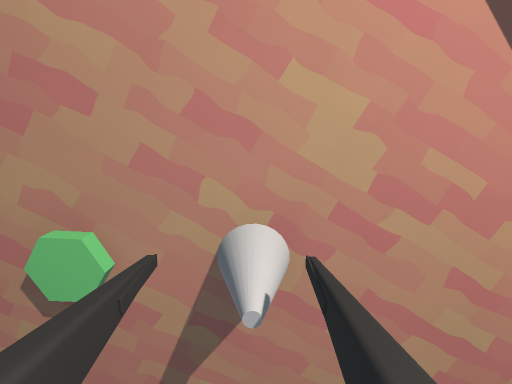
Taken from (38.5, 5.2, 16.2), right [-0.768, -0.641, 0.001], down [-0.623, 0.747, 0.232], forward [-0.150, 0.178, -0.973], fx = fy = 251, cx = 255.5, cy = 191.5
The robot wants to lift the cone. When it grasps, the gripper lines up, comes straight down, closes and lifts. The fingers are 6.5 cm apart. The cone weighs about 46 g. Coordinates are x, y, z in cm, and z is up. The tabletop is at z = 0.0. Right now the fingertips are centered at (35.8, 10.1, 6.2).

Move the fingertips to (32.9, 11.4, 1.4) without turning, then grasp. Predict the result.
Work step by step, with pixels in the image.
Open fingertips: (210, 262) and (310, 263)
Their height above the table: 1.4 cm
Way in: clear.
The fingers overlap it by 4.6 cm from their tips.
Width at the pads: 4.1 cm
Once gripped, the pads press on it about 20° from head-on.
Weight: about 46 g
Center of mass: (253, 271), 0.4 cm horizontally from the middle of where it's gripped
The pads can hold that.
Answer: It's held firmly, and lifts cleanly.
